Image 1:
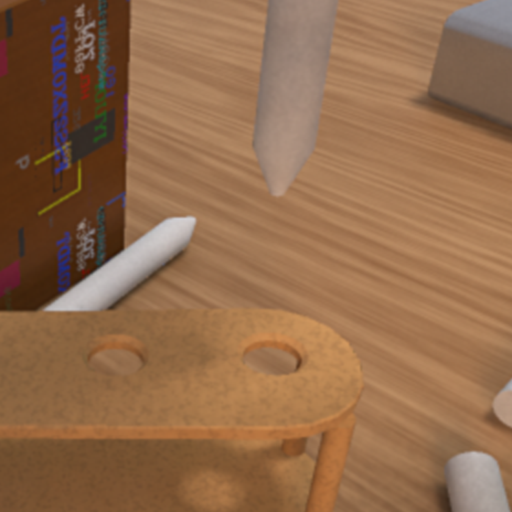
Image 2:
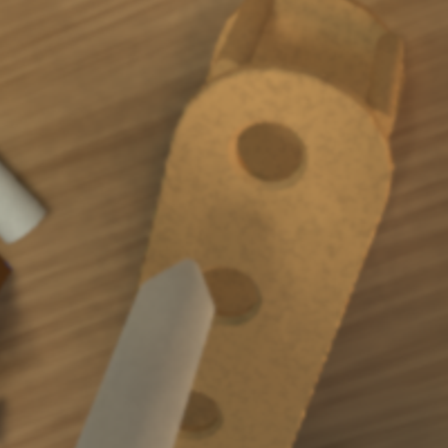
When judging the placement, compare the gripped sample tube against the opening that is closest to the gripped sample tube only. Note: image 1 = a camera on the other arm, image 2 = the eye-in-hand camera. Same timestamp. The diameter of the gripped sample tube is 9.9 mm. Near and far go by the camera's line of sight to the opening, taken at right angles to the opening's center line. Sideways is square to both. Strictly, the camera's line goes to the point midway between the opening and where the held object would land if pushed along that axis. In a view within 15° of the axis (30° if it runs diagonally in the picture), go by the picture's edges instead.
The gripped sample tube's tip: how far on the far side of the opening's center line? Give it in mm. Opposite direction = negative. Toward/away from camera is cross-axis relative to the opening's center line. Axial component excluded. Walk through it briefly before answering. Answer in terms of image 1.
Image 1: tip at (277, 192), opening at (272, 353)
Image 2: tip at (189, 266), opening at (267, 156)
Let g be the gap along the axis, d the offset away from image 1's camera, and s the offset to the right in image 1
s ≈ -3.5 mm
In image 1 it looks 27.6 mm out along the axis: 0.78 g + 0.62 d + 0.01 s = 27.6
In image 2 it looks -5.5 mm across the axis (right is positive): -0.98 d + 0.21 s = -5.5
Solving: g = 31.6 mm, d = 4.9 mm
Answer: 4.9
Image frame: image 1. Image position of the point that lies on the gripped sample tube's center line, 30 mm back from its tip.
(300, 18)
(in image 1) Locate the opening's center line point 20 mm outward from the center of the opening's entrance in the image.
(287, 265)
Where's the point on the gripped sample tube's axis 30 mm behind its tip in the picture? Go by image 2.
(137, 414)
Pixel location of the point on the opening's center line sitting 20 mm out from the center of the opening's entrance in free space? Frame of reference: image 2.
(246, 221)
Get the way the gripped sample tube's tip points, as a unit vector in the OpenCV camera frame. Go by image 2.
[0.00, -0.60, 0.80]
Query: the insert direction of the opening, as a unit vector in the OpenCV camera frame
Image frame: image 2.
[0.01, -0.59, 0.81]
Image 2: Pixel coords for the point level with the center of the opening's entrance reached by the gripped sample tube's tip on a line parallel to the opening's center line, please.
(230, 156)
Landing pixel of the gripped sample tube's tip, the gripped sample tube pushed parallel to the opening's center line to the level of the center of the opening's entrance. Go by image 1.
(256, 335)
